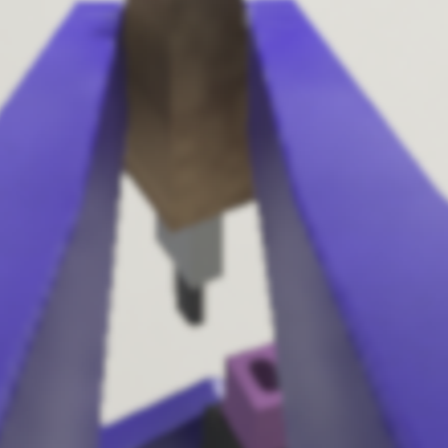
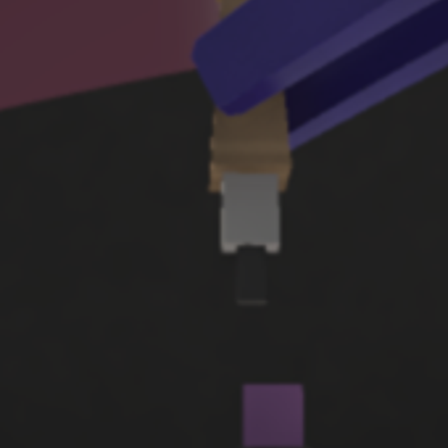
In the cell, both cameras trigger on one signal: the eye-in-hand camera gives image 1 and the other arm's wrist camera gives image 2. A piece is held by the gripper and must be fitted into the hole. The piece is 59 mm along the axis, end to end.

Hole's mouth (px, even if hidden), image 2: (272, 389)
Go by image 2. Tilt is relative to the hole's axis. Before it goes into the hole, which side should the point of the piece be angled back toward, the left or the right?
It should be angled back toward the left.
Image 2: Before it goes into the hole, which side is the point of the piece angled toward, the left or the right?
It's angled toward the right.
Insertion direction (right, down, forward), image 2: [0.00, 0.97, -0.24]
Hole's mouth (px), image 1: (266, 374)
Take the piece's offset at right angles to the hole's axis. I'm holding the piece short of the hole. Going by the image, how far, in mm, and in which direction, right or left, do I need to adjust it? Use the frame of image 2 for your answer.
2.9 mm, right
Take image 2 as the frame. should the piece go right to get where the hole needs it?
yes
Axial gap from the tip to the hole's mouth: 10.2 mm
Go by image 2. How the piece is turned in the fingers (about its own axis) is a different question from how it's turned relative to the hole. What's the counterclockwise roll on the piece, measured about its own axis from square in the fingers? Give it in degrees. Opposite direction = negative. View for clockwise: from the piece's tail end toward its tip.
27
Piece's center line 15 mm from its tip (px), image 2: (249, 198)
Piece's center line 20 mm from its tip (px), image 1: (187, 166)
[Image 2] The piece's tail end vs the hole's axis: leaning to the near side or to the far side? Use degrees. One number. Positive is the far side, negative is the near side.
-2
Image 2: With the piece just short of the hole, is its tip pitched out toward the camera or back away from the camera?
Back away from the camera
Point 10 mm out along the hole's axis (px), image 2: (272, 320)
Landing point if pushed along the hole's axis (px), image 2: (251, 375)
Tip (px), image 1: (190, 313)
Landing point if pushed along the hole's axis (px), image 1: (187, 377)
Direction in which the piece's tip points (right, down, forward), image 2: [0.03, 0.98, -0.21]
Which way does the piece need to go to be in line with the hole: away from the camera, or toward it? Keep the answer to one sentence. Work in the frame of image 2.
It needs to go away from the camera.
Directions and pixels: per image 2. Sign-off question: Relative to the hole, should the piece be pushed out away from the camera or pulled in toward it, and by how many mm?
Out away from the camera, 7.8 mm
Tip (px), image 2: (252, 302)
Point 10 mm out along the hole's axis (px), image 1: (272, 312)
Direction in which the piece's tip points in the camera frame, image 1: [0.00, 0.86, 0.51]
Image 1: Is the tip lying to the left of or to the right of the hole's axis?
Left
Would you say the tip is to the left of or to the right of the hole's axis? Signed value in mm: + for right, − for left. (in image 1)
-8.2
